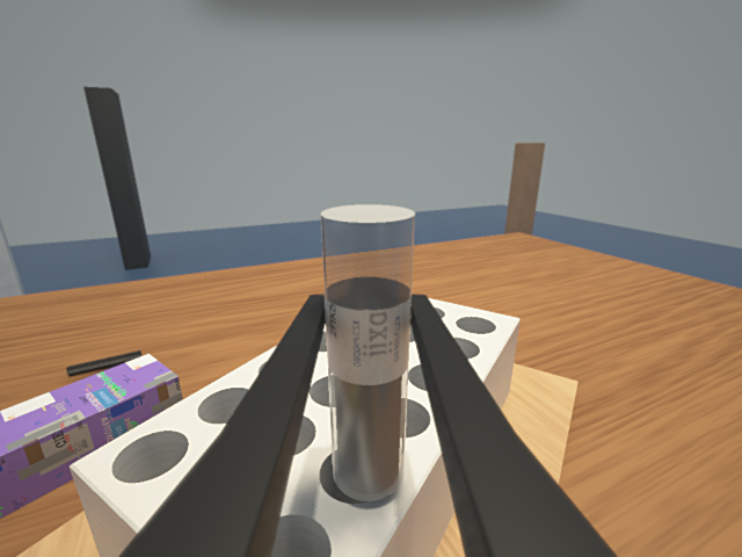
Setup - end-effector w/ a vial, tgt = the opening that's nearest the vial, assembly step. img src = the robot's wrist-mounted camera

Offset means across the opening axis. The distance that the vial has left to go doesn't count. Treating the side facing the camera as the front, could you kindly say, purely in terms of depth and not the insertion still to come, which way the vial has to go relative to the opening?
Toward the back
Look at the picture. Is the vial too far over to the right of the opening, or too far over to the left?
right
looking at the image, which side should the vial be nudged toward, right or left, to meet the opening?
left
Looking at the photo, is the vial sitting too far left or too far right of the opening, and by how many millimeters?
Too far right, 4.1 mm
